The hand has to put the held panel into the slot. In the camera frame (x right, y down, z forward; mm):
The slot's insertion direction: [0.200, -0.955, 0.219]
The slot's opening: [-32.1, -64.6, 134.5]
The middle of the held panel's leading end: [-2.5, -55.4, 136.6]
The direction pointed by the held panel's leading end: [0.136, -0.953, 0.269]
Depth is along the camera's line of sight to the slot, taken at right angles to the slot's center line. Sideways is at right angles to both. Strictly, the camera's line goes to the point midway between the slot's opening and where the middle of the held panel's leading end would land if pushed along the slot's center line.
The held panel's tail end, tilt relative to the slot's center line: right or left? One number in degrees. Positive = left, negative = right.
-3

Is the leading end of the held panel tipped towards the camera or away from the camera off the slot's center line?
away

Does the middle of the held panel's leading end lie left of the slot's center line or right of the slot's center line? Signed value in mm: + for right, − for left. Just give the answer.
30.6
